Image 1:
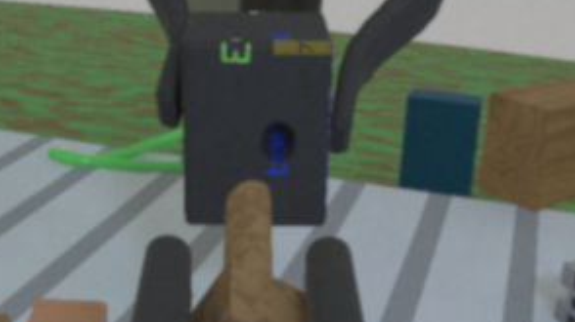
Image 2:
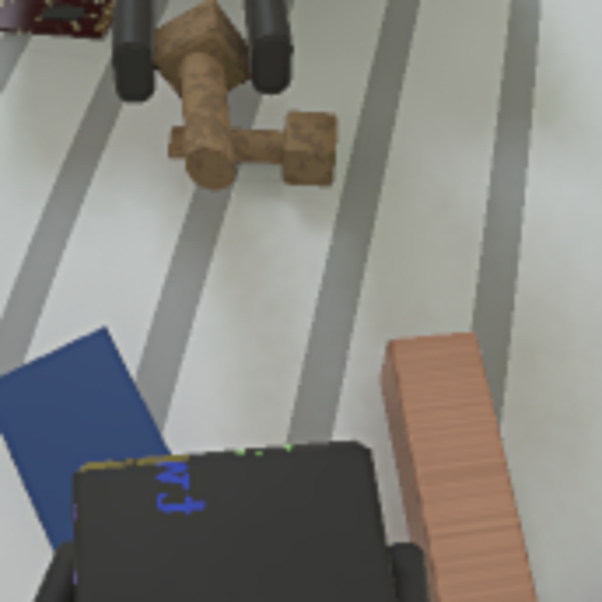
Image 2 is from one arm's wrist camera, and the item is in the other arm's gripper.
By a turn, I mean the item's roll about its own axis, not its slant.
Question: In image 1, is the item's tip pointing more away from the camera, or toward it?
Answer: Away
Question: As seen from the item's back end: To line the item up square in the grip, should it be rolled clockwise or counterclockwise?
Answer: Counterclockwise
